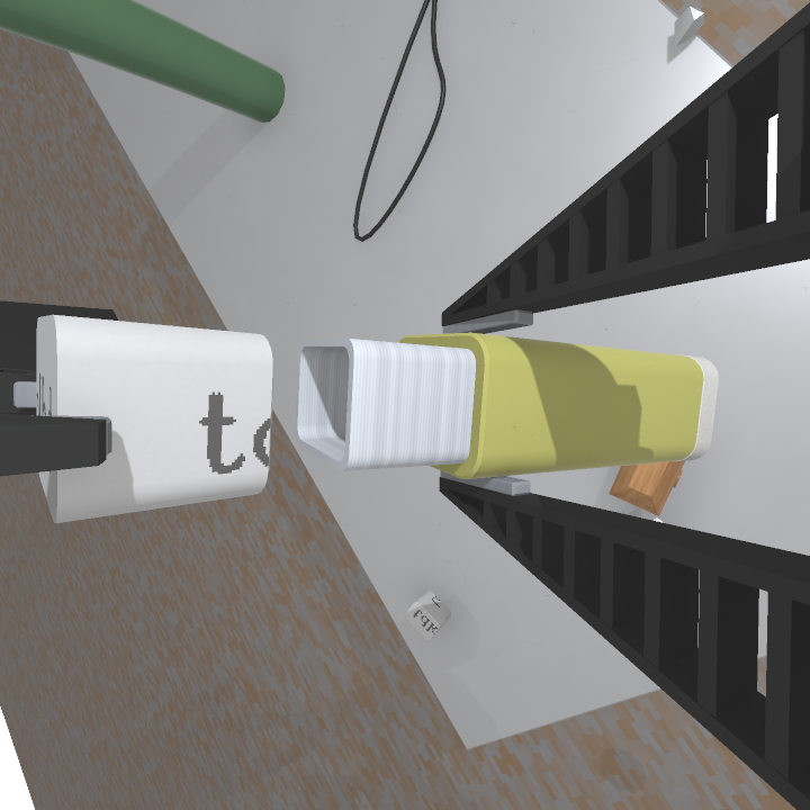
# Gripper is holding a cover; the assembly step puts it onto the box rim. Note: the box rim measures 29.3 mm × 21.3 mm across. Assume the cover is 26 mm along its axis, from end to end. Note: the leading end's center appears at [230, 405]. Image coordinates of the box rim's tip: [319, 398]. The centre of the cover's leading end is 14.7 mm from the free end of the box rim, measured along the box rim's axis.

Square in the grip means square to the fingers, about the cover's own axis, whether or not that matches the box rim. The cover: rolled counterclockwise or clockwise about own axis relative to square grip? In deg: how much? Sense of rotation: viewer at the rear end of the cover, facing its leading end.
0 degrees
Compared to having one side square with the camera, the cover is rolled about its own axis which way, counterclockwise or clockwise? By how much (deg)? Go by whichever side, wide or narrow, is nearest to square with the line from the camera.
Clockwise, 8 degrees
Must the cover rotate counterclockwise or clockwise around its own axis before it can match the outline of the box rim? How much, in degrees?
Counterclockwise, 1 degree
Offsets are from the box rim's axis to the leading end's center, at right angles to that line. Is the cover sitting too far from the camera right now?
Yes
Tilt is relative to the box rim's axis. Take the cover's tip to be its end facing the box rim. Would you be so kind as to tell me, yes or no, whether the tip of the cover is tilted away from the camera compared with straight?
Yes
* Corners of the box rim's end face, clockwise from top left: [298, 340], [355, 337], [347, 475], [294, 442]
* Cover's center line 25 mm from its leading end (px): [50, 407]
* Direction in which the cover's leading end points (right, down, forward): [0.75, -0.01, 0.66]
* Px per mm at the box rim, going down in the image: 5.5
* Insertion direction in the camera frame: [0.87, 0.01, 0.50]
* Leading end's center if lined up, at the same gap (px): [235, 397]
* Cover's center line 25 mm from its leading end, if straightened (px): [51, 404]
